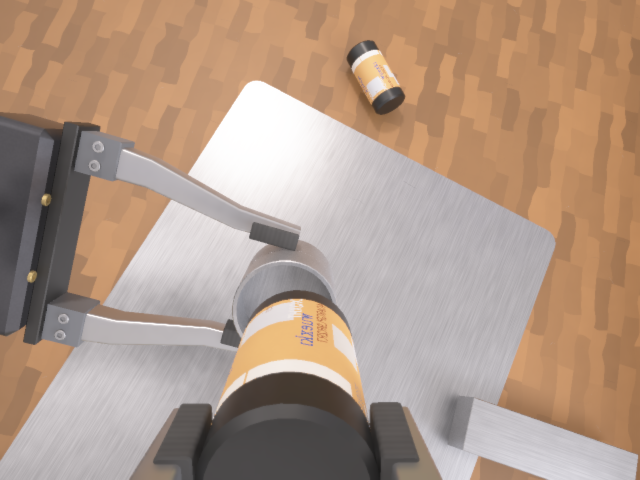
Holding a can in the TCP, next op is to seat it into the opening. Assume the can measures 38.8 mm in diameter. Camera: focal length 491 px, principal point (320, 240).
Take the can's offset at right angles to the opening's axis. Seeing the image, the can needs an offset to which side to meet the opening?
The left
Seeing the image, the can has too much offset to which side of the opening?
The right
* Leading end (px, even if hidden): (298, 339)
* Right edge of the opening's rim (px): (333, 317)
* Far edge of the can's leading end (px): (293, 383)
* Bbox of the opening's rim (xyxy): [236, 265, 333, 357]
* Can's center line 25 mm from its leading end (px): (295, 371)
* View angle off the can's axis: 23°
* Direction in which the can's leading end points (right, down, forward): [-0.01, -0.20, 0.98]
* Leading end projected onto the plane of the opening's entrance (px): (300, 312)
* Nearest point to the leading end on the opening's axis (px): (280, 338)
